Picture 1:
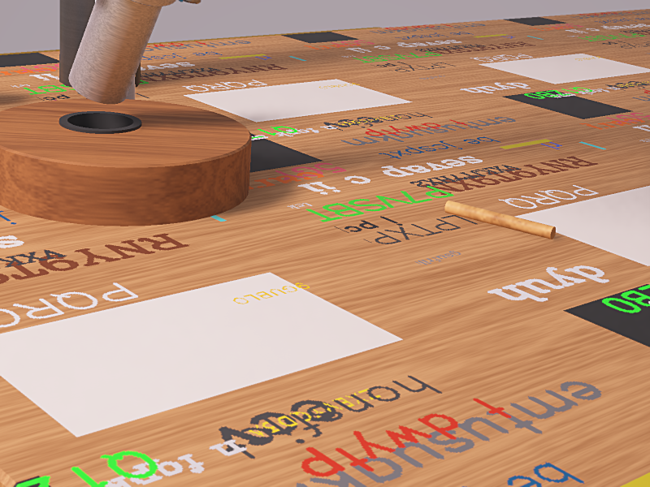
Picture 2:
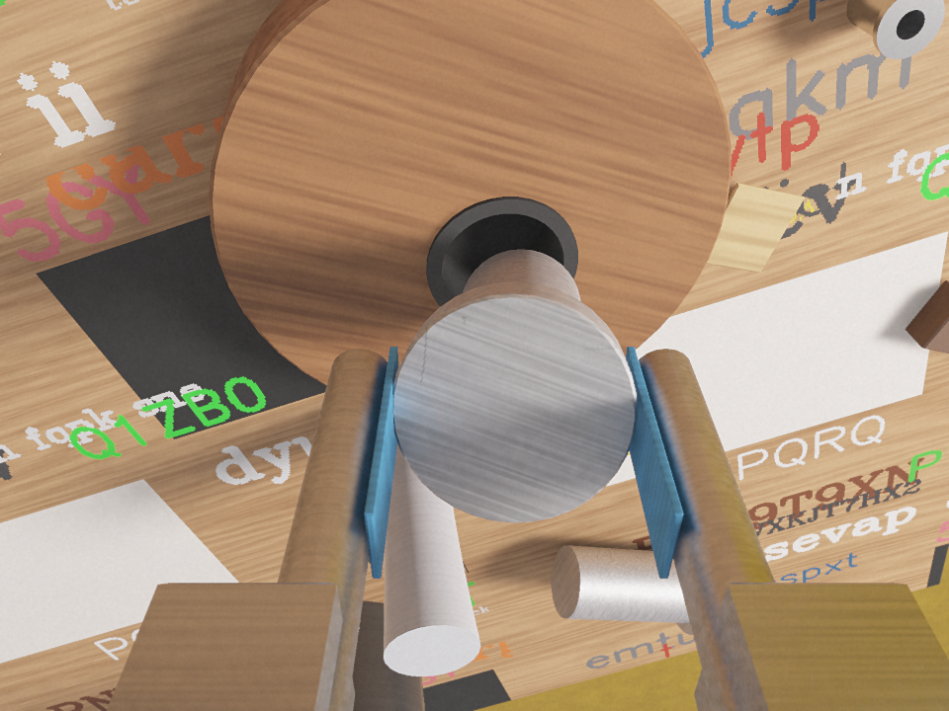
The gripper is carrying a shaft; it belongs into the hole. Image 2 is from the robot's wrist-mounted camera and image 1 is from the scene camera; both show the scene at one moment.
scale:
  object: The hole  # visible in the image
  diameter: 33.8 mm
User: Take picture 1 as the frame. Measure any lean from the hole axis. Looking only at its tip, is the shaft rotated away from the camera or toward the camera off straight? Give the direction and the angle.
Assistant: Away from the camera, 20°
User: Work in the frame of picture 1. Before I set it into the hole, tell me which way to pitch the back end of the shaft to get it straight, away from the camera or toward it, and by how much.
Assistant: Away from the camera by 20°
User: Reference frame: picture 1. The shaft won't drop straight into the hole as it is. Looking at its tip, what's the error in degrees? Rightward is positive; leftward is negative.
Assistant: -17°
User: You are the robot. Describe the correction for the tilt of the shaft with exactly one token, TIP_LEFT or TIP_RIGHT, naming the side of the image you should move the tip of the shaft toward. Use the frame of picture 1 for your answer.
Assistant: TIP_RIGHT
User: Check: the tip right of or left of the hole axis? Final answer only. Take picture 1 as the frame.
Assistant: left
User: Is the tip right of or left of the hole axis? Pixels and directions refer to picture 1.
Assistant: left
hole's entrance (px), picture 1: (100, 120)
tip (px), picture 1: (97, 86)
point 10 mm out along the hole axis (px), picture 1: (100, 101)
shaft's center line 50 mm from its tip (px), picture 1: (129, 3)
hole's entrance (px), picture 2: (503, 268)
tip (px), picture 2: (520, 308)
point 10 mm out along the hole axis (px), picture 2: (509, 289)
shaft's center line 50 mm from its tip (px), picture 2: (515, 371)
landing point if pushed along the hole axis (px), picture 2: (508, 269)
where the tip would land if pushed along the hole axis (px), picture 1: (97, 120)
